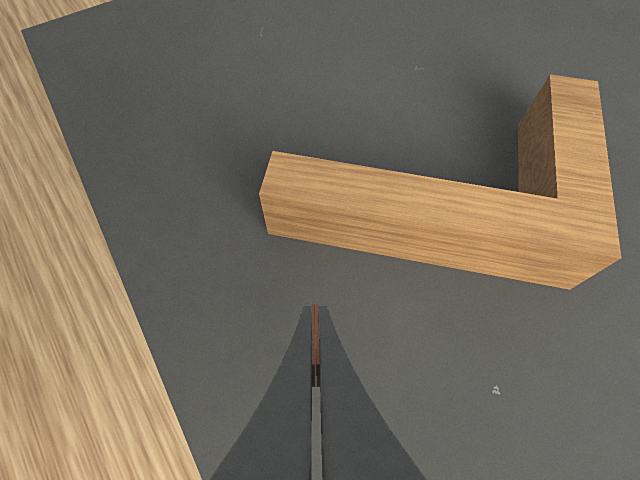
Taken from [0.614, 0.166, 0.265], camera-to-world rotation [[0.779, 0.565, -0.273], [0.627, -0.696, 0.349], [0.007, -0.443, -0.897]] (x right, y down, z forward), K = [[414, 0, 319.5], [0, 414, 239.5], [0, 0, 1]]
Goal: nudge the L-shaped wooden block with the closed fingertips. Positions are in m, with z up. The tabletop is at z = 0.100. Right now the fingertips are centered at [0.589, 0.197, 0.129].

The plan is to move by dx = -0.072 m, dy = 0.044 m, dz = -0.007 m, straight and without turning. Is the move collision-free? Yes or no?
No

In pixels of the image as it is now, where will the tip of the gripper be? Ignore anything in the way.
[251, 140]

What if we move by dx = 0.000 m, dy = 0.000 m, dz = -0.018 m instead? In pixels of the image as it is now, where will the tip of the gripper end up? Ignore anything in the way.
[315, 327]

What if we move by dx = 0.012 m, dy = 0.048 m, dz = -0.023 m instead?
[409, 259]

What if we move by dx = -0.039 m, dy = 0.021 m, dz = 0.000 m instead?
[271, 209]
